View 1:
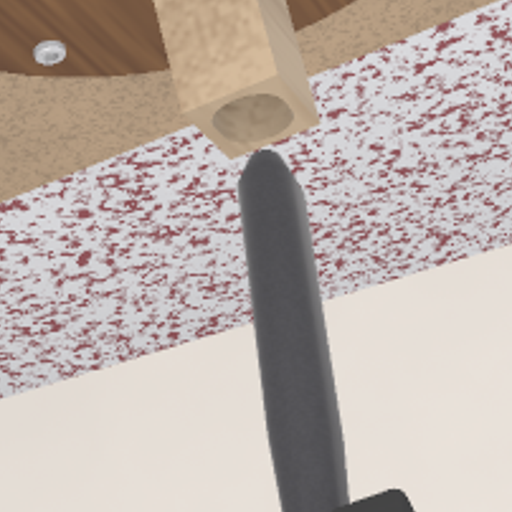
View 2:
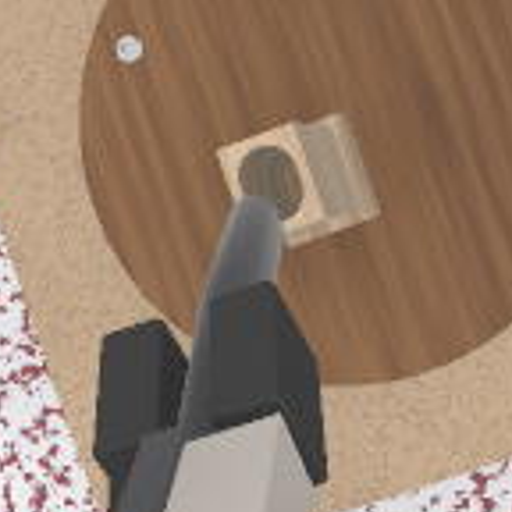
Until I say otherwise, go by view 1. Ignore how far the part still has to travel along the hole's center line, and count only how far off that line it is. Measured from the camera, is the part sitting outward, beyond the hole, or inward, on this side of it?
Inward

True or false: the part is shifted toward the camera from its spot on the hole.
True

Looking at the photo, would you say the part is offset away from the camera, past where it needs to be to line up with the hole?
No

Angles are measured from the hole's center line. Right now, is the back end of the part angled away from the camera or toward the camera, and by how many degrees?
Toward the camera, 17.0 degrees

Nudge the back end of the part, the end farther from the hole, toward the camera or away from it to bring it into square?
Away from it

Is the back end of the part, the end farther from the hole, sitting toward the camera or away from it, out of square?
Toward the camera

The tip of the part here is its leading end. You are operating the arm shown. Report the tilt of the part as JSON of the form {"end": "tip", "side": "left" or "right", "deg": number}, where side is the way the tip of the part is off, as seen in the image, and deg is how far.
{"end": "tip", "side": "right", "deg": 5.1}
